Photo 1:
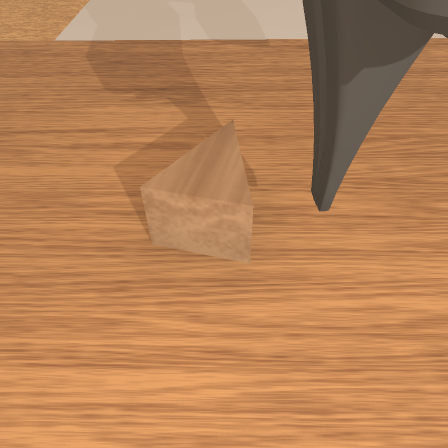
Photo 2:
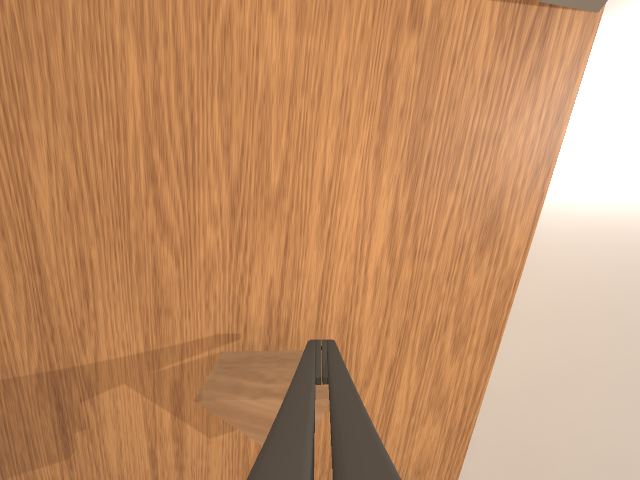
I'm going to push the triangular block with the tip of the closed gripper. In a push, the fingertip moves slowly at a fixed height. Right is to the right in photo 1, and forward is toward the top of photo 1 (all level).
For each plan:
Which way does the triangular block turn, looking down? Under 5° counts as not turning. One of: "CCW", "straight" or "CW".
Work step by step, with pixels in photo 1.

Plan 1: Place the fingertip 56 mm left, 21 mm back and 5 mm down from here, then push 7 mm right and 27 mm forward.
Center of mass: (211, 196)
Path: (177, 250) to (199, 202)
The line of the push goes through the center of mass.
That leaves almost no lever to turn it.
Answer: straight
